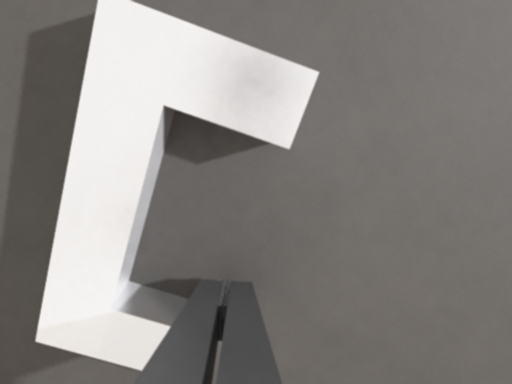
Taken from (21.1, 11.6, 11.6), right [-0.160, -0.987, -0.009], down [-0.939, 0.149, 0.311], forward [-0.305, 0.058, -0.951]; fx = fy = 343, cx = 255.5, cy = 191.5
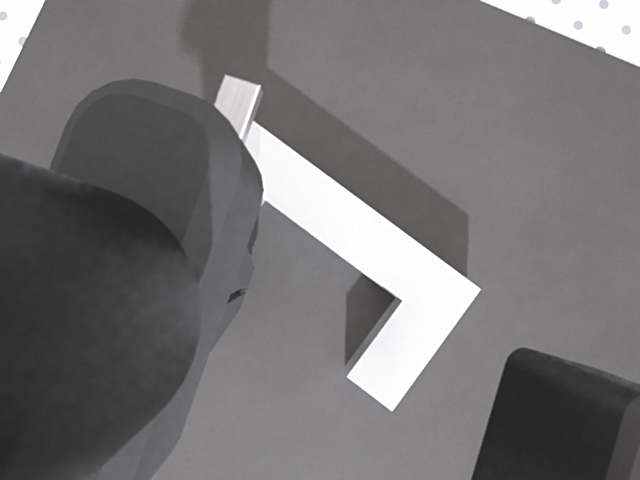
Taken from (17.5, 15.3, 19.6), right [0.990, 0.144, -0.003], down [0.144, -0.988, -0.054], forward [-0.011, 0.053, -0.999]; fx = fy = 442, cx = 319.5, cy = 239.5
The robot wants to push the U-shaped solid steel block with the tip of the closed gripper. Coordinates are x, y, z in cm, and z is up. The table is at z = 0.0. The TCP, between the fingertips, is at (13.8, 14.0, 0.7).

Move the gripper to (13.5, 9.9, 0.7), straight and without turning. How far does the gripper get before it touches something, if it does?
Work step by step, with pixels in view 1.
Path of the gripper's tip: (226, 296) to (337, 287)
Height above the table: 0.7 cm to 0.7 cm
Nothing is in the way.
Answer: All the way

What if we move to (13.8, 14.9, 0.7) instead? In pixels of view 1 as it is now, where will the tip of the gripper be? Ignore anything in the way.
(202, 299)
